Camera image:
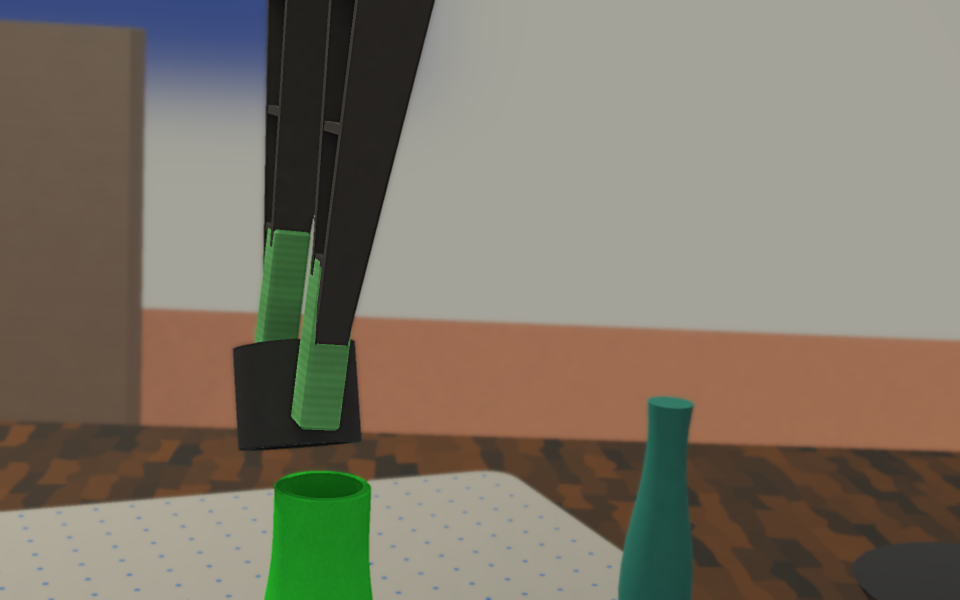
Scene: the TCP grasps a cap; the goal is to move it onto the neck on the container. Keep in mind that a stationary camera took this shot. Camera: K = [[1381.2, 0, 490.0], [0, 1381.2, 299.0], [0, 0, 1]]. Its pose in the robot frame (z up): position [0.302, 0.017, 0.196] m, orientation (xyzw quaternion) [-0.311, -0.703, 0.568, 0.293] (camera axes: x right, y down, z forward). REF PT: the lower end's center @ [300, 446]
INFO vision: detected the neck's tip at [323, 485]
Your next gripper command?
Tilt the cap's top 6° to the right and 19° nearer to the camera, pivoting on its lower end. Shift the cap 4.4 mm to the right and 1.2 mm further from the camera. Then slide it straight on.
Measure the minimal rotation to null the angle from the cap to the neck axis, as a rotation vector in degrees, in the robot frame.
[-17, 9, 0]
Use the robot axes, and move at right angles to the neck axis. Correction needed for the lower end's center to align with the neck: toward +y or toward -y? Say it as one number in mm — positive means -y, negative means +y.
-2.2
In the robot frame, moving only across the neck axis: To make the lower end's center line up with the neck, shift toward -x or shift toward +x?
-x
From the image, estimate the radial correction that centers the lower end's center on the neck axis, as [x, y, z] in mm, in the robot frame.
[-4.1, 2.2, 0.0]
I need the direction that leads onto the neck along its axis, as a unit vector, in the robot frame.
[0.00, 0.00, -1.00]
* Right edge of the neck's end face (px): [371, 486]
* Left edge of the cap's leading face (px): [238, 451]
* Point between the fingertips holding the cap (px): [291, 399]
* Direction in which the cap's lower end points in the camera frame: [0.08, 0.99, -0.13]
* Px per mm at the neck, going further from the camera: 1.7
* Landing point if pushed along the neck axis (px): [299, 486]
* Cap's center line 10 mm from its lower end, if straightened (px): [302, 393]
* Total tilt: 20°
